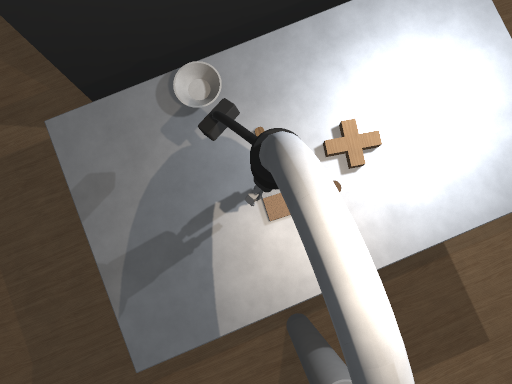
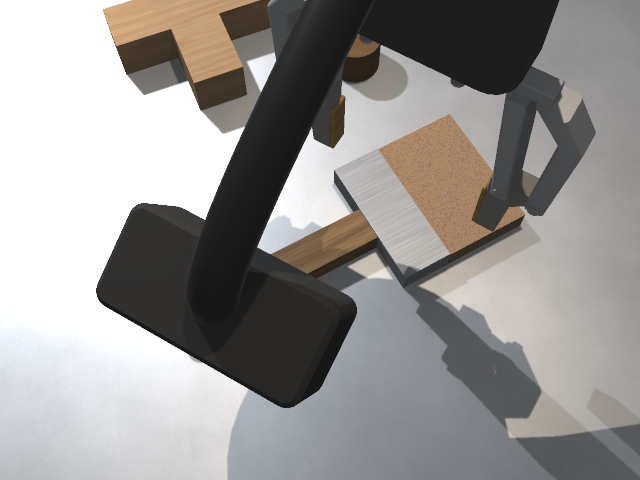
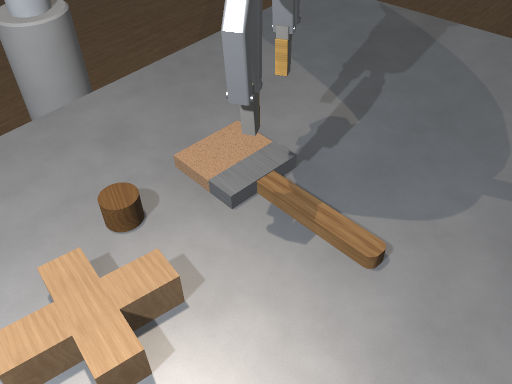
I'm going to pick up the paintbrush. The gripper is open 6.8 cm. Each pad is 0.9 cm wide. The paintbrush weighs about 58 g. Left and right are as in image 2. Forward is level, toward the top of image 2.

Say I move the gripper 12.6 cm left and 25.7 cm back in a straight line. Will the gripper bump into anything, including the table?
No.
